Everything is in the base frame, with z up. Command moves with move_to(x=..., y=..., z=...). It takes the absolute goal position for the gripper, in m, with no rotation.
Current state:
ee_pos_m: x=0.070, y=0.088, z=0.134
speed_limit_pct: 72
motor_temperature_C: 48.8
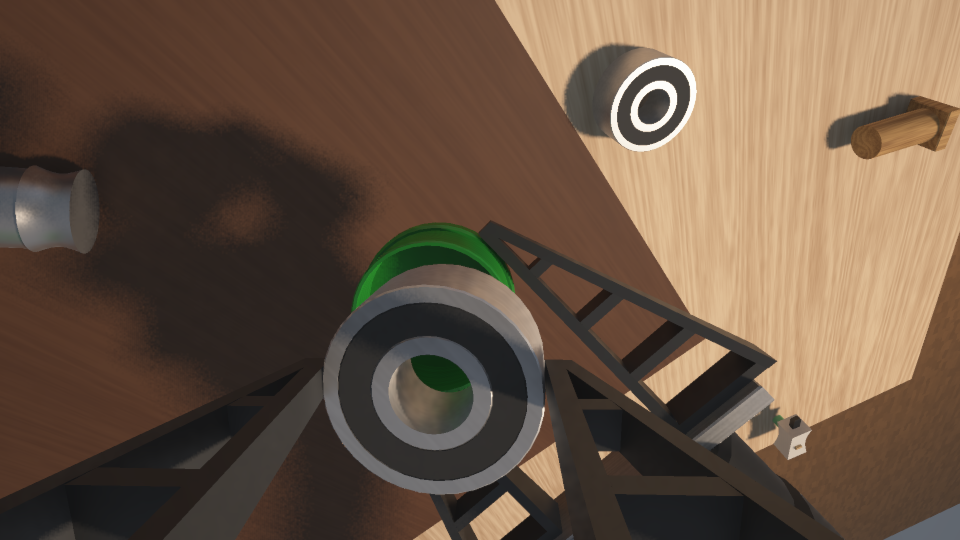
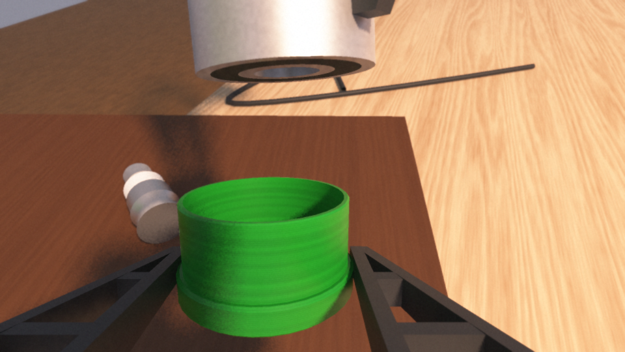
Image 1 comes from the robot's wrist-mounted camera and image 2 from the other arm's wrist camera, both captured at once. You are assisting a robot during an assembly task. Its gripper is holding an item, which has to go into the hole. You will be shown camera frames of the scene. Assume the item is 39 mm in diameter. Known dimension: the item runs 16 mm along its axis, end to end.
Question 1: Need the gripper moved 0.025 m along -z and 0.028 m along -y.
move_to(x=0.070, y=0.060, z=0.109)
